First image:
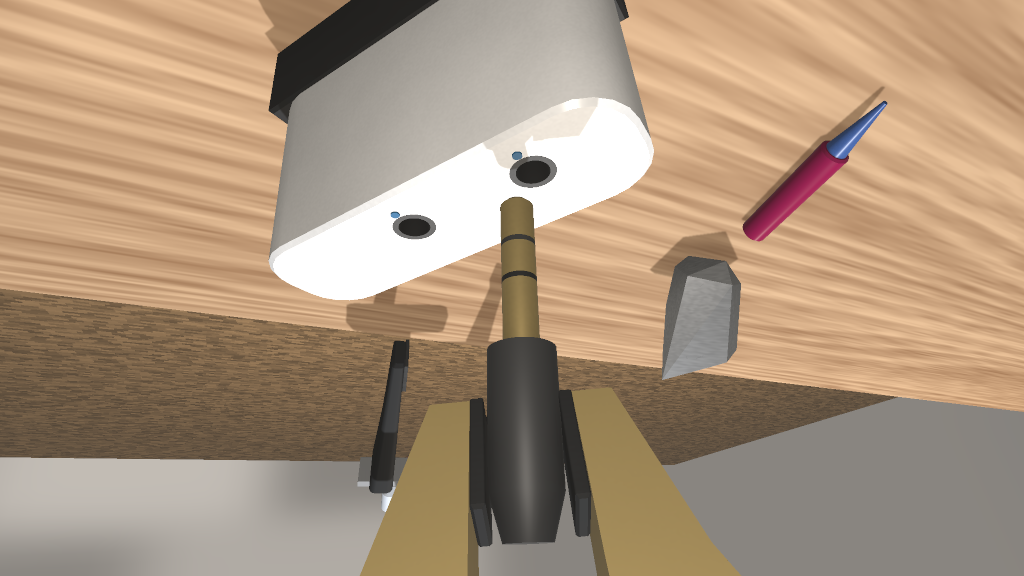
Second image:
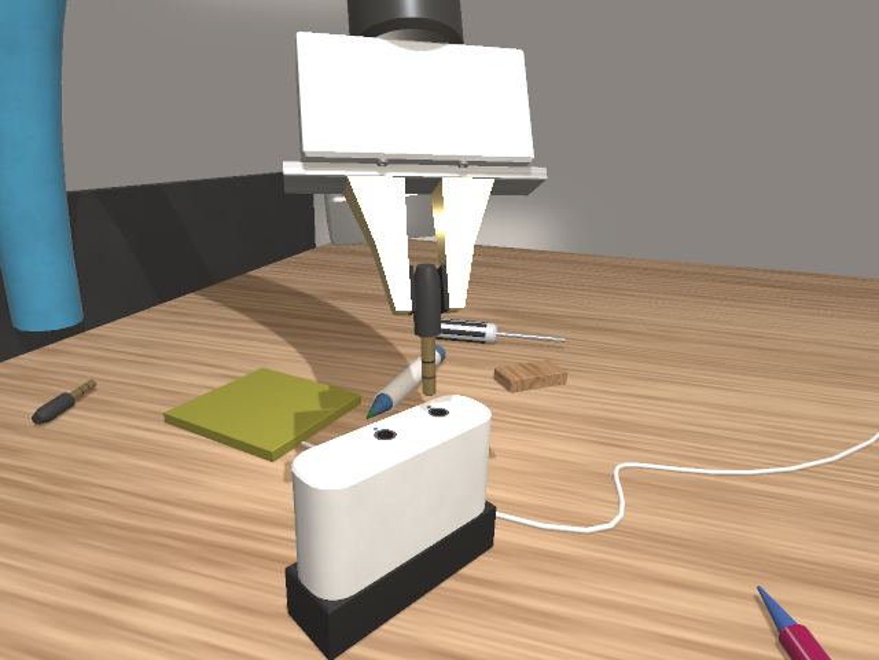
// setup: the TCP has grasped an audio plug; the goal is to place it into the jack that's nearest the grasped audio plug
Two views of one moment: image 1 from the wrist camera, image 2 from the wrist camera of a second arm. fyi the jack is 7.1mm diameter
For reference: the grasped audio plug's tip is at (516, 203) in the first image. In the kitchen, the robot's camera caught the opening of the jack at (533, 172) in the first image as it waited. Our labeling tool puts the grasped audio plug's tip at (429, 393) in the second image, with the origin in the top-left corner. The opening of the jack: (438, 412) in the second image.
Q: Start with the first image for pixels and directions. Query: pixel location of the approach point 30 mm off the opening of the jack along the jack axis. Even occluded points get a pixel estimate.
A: (550, 303)

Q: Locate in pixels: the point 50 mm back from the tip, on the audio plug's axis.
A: (526, 472)

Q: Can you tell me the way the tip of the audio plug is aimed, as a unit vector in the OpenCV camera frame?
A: [-0.03, -0.90, 0.44]

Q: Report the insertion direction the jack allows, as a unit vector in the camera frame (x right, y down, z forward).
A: [-0.09, -0.88, 0.46]

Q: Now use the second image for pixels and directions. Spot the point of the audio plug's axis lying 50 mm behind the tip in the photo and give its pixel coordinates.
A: (426, 288)

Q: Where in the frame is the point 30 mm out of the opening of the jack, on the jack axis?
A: (440, 351)

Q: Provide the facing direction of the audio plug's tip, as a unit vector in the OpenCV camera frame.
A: [0.02, 0.93, 0.36]

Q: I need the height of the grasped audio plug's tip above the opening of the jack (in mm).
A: 8.8 mm

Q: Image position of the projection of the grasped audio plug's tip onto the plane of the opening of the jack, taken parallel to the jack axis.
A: (428, 411)

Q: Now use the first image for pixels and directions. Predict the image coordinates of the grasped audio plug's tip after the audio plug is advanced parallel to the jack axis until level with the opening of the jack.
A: (512, 168)

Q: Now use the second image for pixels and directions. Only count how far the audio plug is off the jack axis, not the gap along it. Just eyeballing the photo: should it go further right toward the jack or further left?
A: It should go further right.

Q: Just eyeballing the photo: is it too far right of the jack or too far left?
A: It's too far left.

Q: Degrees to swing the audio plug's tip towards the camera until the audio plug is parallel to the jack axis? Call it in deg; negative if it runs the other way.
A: 2

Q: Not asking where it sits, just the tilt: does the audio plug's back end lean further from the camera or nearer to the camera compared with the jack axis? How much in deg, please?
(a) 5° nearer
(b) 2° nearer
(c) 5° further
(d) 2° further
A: b

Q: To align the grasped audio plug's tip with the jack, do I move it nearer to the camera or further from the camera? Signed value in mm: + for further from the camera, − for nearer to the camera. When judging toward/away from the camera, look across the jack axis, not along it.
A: -0.7

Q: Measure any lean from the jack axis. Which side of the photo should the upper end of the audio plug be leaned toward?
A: The right.

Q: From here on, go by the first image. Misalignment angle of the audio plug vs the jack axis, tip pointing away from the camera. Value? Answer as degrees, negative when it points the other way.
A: -1
